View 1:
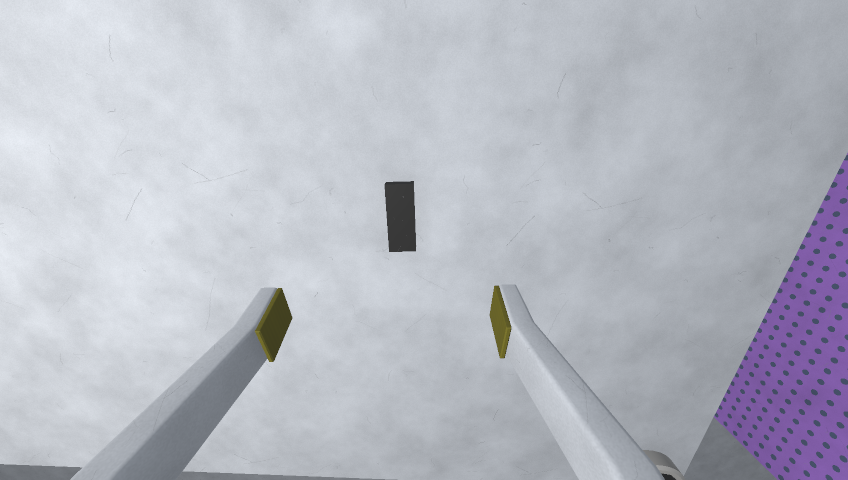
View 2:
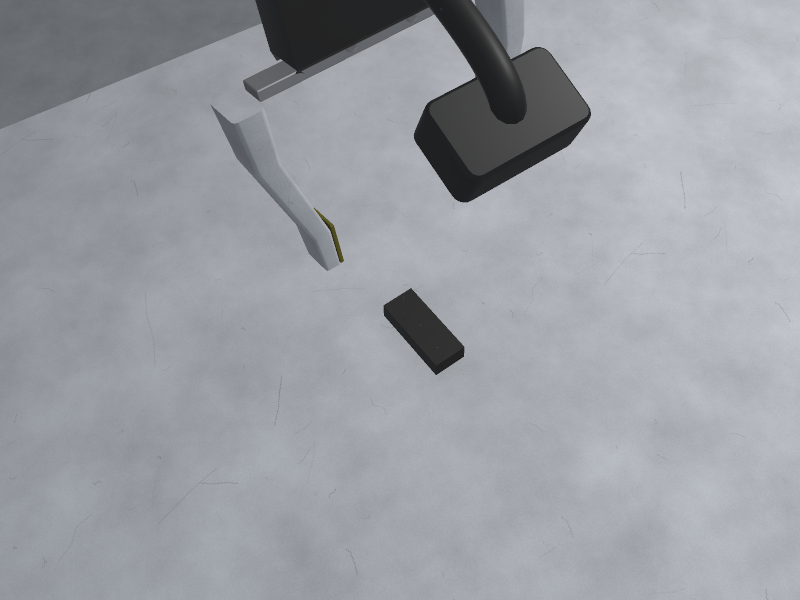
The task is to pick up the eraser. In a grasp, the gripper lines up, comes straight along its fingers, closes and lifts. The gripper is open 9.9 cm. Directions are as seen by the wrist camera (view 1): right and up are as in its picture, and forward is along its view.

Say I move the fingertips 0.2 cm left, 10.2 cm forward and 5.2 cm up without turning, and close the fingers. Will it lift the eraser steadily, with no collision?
Yes
